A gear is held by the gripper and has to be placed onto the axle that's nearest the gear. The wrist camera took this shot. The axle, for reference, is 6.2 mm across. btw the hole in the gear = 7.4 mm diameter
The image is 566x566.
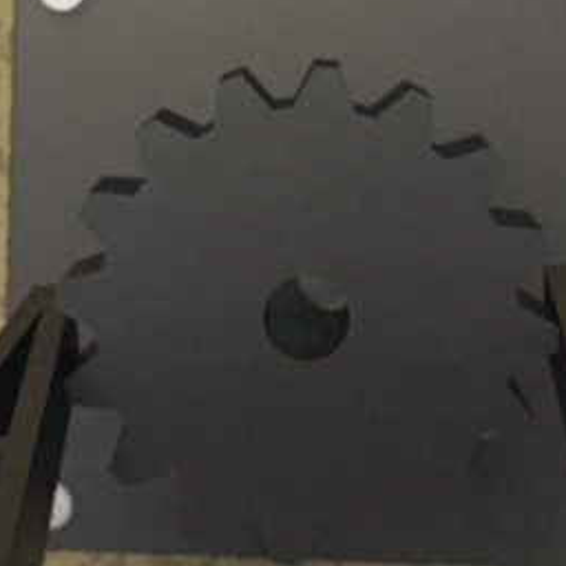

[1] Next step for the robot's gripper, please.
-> Shift the gear 2 mm right. Then slide it straight on.

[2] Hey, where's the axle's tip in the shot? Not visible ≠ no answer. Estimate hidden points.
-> (331,276)

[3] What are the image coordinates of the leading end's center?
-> (306,292)

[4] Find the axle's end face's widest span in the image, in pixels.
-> 65

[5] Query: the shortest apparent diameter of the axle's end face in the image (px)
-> 64

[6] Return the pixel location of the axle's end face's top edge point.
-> (331,244)

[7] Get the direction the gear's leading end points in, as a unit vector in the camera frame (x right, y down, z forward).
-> [0.02, -0.05, 1.00]

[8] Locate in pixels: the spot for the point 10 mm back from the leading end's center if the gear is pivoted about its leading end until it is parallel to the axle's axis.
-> (306,312)

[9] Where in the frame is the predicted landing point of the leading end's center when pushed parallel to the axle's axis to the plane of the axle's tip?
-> (306,280)
